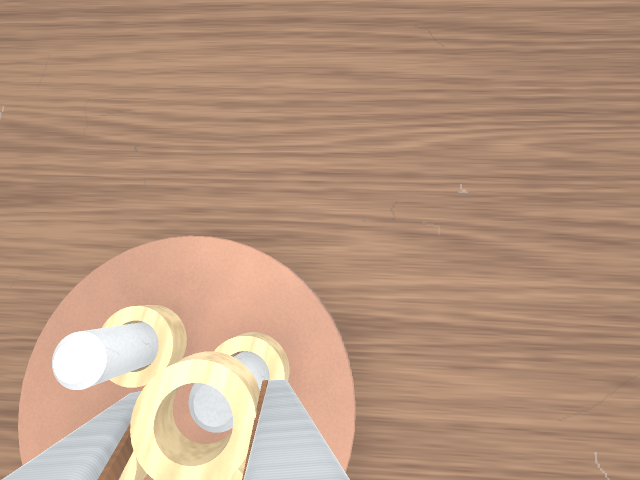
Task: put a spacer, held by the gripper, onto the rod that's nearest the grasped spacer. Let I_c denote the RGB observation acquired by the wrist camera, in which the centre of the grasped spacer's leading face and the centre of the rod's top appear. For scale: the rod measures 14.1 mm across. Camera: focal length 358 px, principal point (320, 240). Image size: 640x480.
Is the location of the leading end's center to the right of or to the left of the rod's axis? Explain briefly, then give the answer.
Leading end at (207, 407), rod at (214, 403)
Gap along the axis ≈ 1.4 mm
Pushed straight on, it lands at (209, 405)
Its miss has a component of 4.7 px to the left
Scale that way ≈ 4.19 px/mm
Offset = 4.7 / 4.19 = 1.1 mm
=> Left

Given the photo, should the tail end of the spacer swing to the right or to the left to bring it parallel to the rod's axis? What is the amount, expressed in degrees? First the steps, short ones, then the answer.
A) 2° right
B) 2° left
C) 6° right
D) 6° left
Leading end at (207, 407)
10 mm back along its center line: (194, 422)
If it were straight, that would be at (189, 422)
The difference has a component of 4.8 px to the right
At about 4.82 px/mm, that's 4.8 / 4.82 = 1.0 mm
Its tail end leans asin(1.0 / 10) = 6° that way, so its leading end points to the left
=> D

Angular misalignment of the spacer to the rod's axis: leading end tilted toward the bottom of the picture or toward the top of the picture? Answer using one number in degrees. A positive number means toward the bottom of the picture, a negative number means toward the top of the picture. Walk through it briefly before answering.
Leading end at (207, 407)
10 mm back along its center line: (194, 422)
If it were straight, that would be at (189, 422)
The difference has a component of 0.0 px toward the bottom of the picture
At about 5.25 px/mm, that's 0.0 / 5.25 = 0.0 mm
Its tail end leans asin(0.0 / 10) = 0° that way
=> 0
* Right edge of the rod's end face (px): (235, 404)
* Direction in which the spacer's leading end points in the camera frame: [-0.04, 0.14, 0.99]
